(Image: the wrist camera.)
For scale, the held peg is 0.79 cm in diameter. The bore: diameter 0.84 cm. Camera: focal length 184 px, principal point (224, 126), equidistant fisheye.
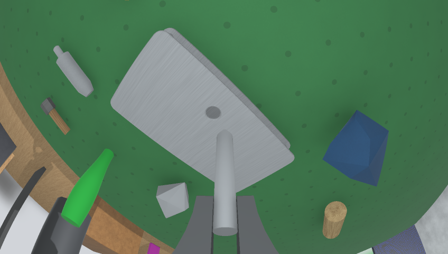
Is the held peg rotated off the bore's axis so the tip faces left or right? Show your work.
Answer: Tip at (224, 131)
50 mm back along its center line: (225, 224)
If it were straight, that would be at (219, 223)
The difference has a component of 6.0 px right
At about 3.09 px/mm, that's 6.0 / 3.09 = 1.9 mm
Its tail end leans asin(1.9 / 50) = 2° that way, so its tip points left
Answer: Left
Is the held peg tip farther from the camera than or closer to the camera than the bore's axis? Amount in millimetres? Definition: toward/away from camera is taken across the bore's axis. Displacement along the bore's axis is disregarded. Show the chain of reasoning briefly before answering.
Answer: Tip at (224, 131), bore at (213, 113)
Gap along the axis ≈ 13.6 mm
Pushed straight in, it lands at (225, 117)
Its miss has a component of 2.4 px farther from the camera
Scale that way ≈ 1.49 px/mm
Offset = 2.4 / 1.49 = 1.6 mm
Answer: Farther, 1.6 mm
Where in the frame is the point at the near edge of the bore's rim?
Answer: (213, 107)
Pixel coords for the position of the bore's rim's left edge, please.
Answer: (205, 112)
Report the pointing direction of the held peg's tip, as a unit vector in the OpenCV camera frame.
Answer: [0.00, -0.58, 0.81]
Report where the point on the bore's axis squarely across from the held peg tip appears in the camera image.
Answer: (210, 127)
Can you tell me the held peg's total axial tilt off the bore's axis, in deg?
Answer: 2 degrees
